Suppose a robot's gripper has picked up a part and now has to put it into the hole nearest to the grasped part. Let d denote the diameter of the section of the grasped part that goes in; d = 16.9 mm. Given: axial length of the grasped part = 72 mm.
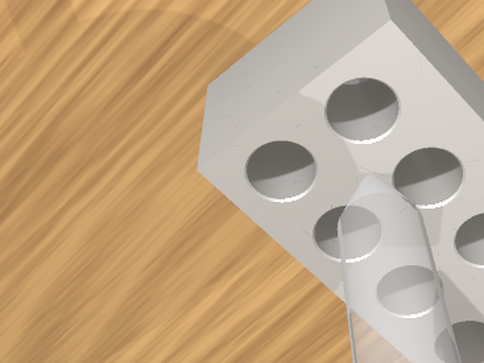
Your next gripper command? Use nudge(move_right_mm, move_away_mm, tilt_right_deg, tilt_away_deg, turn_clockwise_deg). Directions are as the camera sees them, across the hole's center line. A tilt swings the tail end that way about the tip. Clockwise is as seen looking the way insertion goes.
nudge(1.2, 8.3, 0, 0, 0)

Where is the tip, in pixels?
[371, 182]

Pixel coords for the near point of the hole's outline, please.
[356, 80]

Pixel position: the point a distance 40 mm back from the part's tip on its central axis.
[398, 320]

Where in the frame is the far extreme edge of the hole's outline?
[368, 141]

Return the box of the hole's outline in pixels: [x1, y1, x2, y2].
[326, 79, 399, 142]

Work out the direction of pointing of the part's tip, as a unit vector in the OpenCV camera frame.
[0.00, -0.44, 0.90]

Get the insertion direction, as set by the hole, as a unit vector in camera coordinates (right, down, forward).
[0.00, -0.44, 0.90]

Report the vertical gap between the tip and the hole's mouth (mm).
43.1 mm

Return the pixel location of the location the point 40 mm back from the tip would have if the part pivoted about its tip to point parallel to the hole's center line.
[398, 320]

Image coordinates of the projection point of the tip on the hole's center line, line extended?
[383, 212]

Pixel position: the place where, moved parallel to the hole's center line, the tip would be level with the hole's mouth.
[353, 85]
